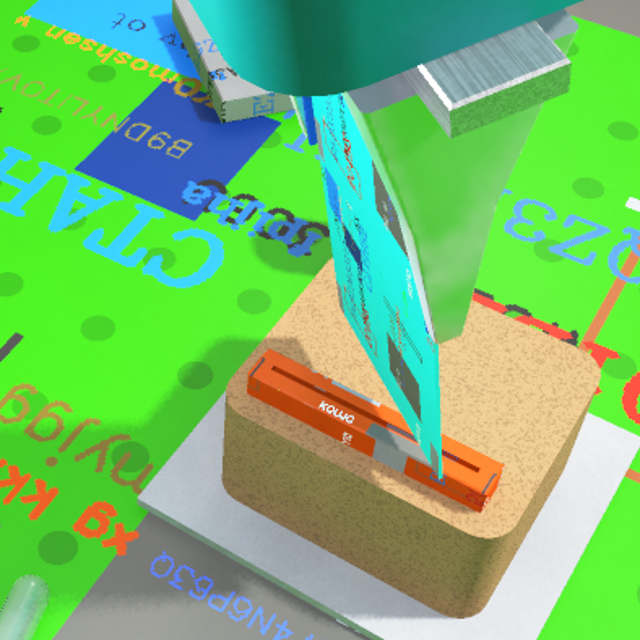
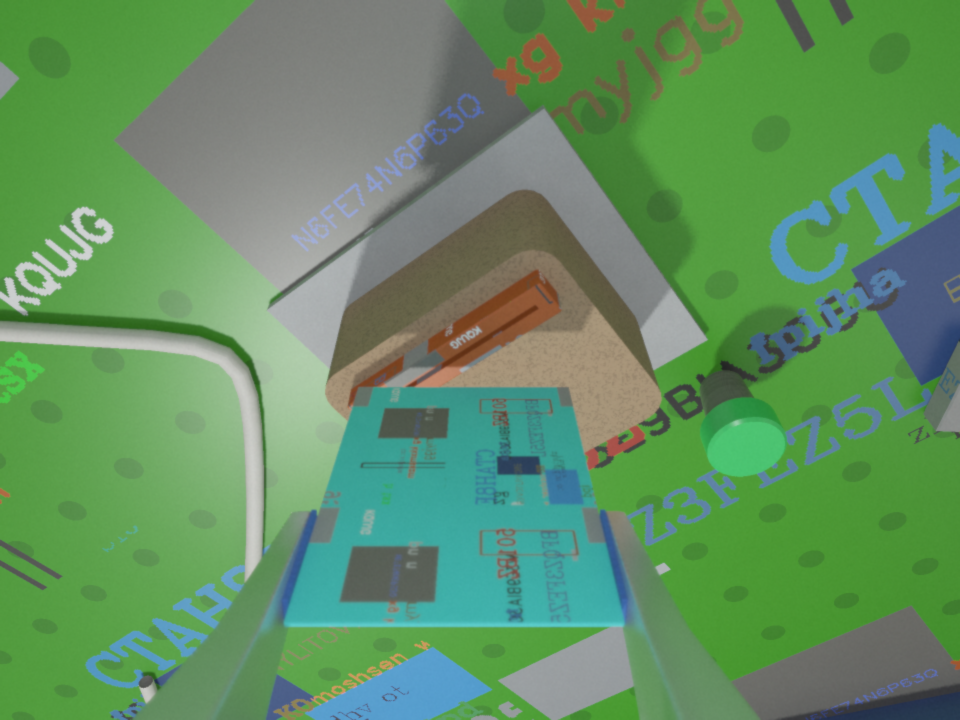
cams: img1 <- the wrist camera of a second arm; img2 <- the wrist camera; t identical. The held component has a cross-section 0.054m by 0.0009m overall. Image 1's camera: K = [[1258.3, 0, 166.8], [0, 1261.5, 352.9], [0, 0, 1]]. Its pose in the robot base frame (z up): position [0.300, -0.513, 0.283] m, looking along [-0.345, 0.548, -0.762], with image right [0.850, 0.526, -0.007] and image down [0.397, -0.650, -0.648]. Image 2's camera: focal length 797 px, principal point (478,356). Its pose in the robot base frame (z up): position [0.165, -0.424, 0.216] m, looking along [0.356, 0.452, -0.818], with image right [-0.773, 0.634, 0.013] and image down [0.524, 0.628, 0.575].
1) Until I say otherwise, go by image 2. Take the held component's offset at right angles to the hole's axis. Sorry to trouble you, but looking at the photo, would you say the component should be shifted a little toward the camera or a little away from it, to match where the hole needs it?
toward
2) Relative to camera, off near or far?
Far
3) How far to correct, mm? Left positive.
3.6 mm
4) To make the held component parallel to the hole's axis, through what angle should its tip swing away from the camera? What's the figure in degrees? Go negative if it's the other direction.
-11
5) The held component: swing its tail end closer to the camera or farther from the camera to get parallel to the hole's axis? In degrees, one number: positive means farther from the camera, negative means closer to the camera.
+11
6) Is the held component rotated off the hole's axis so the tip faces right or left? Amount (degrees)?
right, 1°
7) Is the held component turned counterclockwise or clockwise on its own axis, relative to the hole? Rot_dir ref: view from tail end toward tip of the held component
clockwise
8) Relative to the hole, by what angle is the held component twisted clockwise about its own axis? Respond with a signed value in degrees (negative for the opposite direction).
+37
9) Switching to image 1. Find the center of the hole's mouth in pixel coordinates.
(372,417)
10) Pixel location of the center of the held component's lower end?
(388,388)
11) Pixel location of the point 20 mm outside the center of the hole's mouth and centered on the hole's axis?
(383,362)
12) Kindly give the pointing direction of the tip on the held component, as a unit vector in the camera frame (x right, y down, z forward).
[0.19, 0.58, 0.80]
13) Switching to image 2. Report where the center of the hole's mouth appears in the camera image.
(450,361)
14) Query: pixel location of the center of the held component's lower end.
(463,388)
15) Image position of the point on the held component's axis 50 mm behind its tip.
(459,497)
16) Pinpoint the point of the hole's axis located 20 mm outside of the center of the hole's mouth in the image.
(448,410)
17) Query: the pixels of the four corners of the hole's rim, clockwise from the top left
(370,408), (532,306), (536,310), (374,411)
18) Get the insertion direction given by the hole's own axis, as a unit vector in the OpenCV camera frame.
[-0.01, -0.58, 0.82]
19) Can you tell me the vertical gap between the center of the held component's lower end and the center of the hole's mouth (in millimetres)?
4.8 mm
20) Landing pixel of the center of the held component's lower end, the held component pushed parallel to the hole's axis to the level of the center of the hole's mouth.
(463,377)
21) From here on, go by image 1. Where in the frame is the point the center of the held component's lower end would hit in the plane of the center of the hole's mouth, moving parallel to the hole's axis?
(385,400)
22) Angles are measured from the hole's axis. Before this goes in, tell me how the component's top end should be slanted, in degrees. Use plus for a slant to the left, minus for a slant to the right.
-9°
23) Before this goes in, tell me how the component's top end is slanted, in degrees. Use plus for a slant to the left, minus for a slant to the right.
+9°
